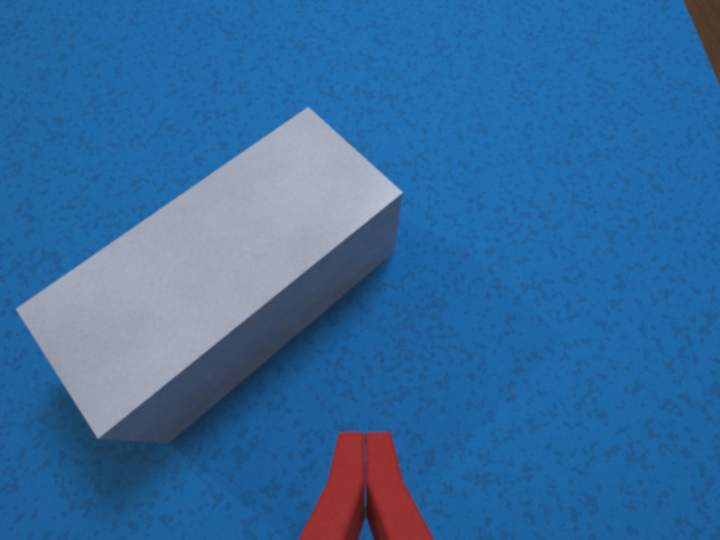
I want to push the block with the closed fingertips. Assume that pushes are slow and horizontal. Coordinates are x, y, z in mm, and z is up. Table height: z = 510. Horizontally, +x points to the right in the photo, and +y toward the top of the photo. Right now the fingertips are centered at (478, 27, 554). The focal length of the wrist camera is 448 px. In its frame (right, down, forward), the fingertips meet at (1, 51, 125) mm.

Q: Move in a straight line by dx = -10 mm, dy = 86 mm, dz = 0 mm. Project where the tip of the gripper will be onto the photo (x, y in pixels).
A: (335, 189)

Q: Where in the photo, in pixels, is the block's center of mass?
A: (238, 275)

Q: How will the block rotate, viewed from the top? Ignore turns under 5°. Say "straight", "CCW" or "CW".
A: CCW
